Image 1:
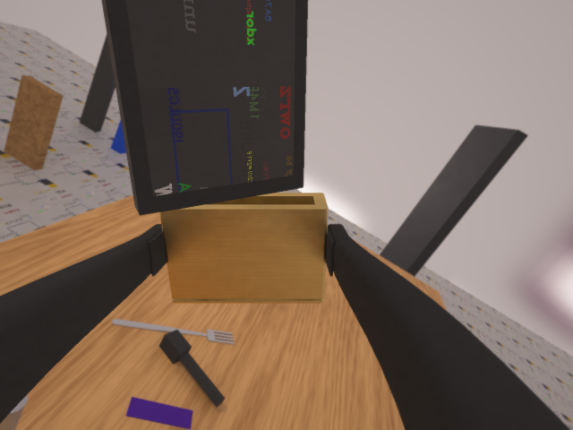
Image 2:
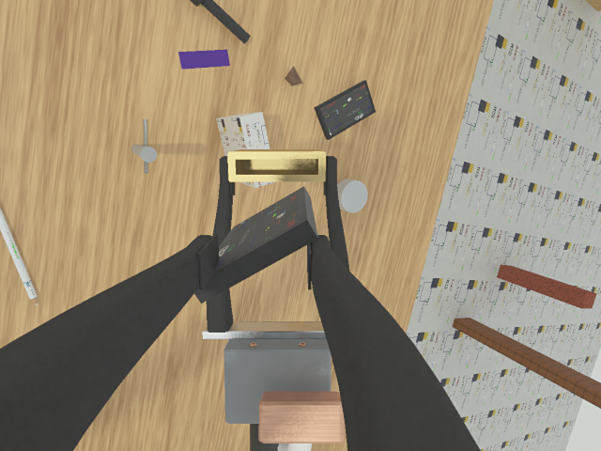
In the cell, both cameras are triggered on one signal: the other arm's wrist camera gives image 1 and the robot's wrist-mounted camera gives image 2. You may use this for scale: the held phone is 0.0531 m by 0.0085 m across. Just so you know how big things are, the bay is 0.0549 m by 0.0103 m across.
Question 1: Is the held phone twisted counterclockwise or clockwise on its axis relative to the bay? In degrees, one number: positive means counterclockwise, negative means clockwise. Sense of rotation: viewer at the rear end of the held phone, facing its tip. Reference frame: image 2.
+29.9
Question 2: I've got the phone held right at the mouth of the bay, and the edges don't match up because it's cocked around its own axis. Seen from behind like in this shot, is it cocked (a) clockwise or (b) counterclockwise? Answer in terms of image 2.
b
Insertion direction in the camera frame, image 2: [0.00, -0.23, 0.97]
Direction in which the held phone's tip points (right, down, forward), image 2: [0.00, -0.23, 0.97]
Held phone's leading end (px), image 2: (271, 212)
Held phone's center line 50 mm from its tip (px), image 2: (264, 230)
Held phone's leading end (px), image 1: (226, 196)
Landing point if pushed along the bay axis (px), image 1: (228, 228)
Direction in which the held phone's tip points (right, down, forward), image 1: [-0.01, 0.93, 0.37]
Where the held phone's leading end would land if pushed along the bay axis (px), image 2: (273, 208)
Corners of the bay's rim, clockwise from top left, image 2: (235, 159), (318, 158), (318, 174), (235, 174)
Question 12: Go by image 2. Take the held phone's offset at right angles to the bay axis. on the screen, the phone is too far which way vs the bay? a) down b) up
a
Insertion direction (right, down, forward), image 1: [0.00, 0.93, 0.37]
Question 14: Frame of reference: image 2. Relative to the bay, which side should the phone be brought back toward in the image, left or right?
Right
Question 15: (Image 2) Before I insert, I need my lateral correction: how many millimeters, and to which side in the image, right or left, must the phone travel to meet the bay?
2.9 mm, right
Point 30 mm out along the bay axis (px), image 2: (273, 170)
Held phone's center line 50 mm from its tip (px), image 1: (215, 18)
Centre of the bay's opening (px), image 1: (246, 200)
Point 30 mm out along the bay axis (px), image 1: (242, 124)
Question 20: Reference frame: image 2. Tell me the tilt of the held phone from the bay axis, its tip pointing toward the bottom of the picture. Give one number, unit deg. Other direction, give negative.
+0.2
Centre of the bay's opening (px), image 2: (276, 166)
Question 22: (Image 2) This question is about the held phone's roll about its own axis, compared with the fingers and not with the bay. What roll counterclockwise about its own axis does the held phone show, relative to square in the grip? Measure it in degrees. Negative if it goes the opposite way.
+29.9
